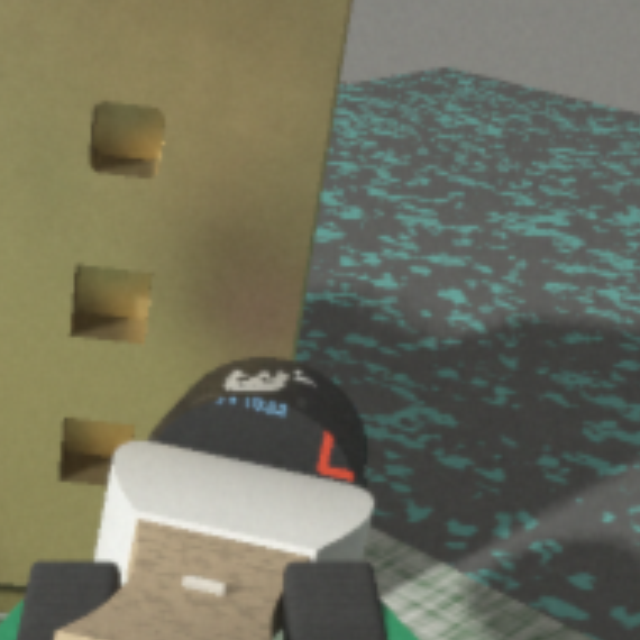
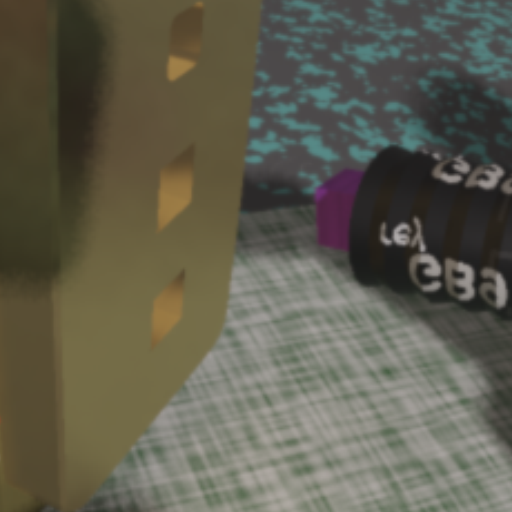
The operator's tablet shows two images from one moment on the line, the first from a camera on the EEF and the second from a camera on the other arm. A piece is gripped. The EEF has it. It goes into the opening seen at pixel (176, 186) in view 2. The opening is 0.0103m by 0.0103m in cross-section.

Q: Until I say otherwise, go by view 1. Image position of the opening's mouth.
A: (110, 304)

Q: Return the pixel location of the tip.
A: (273, 435)

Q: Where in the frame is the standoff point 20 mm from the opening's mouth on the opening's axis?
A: (101, 360)

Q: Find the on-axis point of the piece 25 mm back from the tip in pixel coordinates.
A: (256, 474)

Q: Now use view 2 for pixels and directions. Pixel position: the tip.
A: (330, 205)

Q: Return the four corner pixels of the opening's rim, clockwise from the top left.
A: (160, 170), (195, 141), (190, 201), (157, 233)

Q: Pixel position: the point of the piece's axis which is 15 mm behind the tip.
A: (414, 222)

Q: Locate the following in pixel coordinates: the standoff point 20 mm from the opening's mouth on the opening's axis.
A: (305, 230)

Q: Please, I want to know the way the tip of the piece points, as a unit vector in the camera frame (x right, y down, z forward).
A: [-0.76, -0.23, 0.61]

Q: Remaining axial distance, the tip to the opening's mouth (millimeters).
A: 16.7 mm

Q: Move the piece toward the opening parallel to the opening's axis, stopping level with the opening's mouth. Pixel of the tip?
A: (237, 175)

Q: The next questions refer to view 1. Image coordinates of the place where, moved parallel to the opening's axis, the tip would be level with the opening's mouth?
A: (267, 384)

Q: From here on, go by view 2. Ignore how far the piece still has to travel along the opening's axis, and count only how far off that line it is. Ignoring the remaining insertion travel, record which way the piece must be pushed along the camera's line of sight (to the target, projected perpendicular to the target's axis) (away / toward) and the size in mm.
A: Toward, 24.0 mm

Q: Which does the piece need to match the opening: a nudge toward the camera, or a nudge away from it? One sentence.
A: It needs a nudge toward the camera.

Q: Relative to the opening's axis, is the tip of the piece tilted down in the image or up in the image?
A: Down

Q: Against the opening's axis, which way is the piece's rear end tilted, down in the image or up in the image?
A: Up

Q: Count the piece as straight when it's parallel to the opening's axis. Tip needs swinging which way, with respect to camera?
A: Toward the camera.

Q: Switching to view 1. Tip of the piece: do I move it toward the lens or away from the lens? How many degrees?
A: Toward the lens, 14.5°
